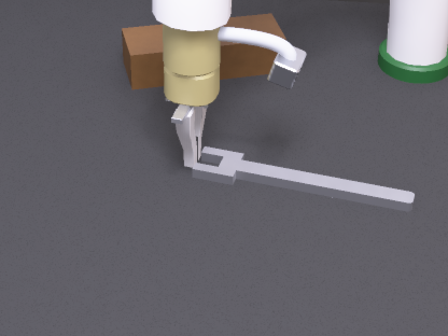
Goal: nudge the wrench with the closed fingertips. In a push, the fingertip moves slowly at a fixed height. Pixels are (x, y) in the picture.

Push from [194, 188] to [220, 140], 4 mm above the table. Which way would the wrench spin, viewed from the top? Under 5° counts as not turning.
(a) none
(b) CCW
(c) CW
c
